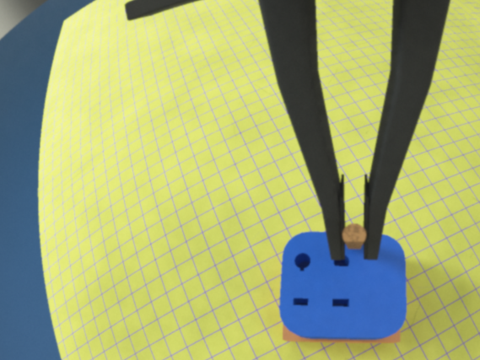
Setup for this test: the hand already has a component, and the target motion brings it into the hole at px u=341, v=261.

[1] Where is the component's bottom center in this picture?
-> (354, 244)
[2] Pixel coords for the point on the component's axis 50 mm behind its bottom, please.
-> (354, 236)
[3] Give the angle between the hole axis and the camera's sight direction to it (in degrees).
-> 16°
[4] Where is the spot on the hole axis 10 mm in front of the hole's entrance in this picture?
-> (342, 255)
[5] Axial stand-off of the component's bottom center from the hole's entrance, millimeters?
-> 1 mm
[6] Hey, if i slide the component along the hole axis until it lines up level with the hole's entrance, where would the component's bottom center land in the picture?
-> (354, 245)
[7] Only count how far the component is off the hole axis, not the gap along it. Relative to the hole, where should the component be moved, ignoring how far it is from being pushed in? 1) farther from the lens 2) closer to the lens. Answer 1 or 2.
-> 2
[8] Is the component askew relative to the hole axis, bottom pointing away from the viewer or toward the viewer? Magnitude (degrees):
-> away, 17°
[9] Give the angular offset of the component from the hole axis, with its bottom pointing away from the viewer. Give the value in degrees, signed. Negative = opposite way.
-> 17
